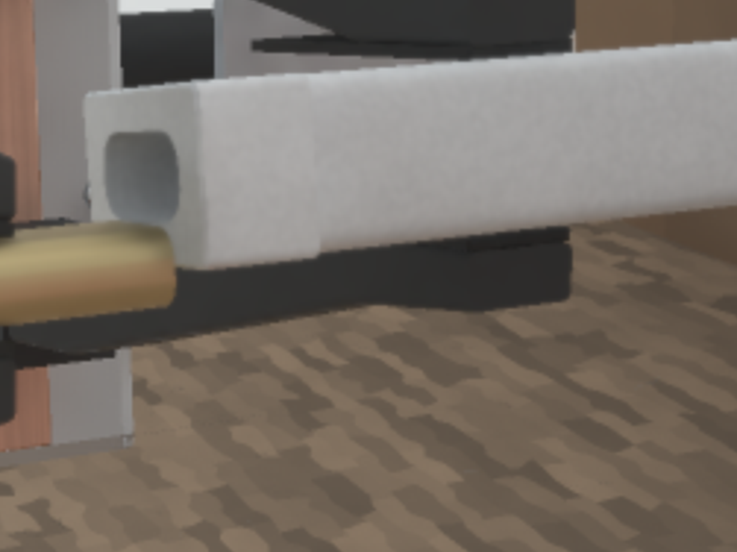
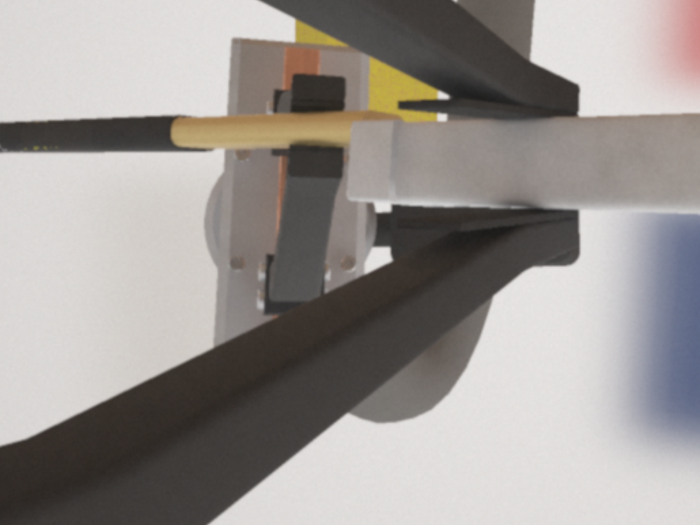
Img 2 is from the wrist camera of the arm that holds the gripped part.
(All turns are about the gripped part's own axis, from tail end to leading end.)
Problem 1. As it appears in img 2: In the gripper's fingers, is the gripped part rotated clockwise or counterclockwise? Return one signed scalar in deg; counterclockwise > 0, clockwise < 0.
-5.1
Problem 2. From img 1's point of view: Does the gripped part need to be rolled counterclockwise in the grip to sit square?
no
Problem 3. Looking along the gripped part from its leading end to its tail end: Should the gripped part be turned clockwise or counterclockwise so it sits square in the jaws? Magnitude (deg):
5.1 degrees clockwise
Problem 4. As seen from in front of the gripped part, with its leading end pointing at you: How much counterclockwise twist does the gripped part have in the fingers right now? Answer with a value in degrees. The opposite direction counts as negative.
5.1
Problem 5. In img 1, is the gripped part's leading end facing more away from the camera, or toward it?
toward
